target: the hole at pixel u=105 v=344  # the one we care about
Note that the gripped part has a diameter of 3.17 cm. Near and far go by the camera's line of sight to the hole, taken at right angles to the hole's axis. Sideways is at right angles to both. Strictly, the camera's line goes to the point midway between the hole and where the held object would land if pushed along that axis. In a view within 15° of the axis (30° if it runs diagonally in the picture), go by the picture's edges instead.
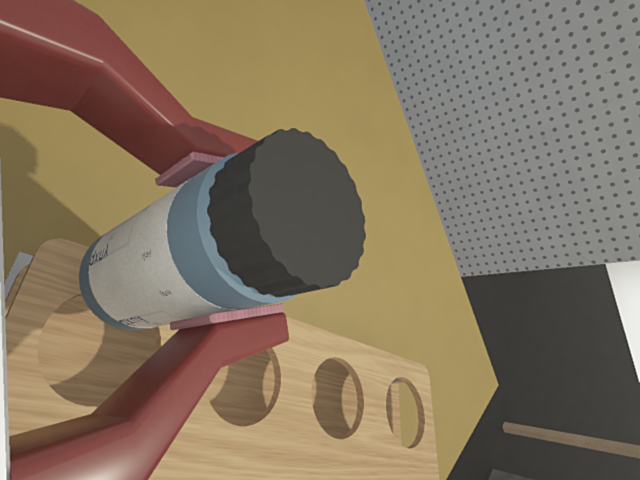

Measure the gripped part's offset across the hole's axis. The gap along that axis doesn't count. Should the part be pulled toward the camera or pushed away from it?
pulled
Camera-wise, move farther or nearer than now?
Nearer
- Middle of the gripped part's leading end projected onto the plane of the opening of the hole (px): [129, 281]
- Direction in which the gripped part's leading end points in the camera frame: [-0.72, 0.24, 0.65]
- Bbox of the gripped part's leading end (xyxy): [84, 235, 175, 323]
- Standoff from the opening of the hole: 2.9 mm
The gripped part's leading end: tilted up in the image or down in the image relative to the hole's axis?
Up
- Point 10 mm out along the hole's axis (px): [119, 338]
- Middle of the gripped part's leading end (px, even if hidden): [133, 278]
